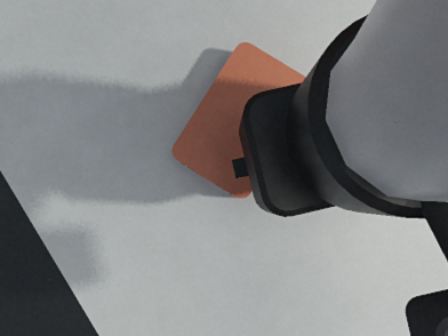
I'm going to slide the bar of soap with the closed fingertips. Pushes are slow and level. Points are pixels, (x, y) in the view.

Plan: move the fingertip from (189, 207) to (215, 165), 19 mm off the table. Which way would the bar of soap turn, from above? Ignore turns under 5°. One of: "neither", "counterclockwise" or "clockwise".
neither
